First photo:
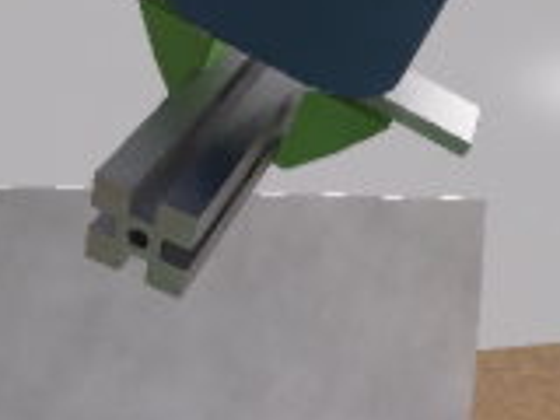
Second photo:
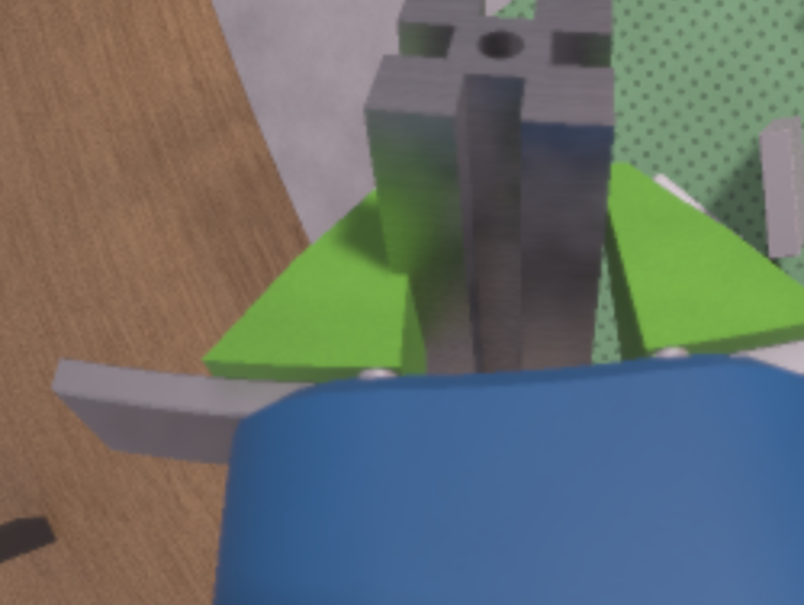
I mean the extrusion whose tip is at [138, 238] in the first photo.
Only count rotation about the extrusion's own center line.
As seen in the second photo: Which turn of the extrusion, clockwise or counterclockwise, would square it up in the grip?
counterclockwise
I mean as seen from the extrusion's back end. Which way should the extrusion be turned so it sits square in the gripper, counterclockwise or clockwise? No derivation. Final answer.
counterclockwise
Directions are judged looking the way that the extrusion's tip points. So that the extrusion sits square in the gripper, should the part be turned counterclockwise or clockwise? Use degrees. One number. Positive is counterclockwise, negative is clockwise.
8
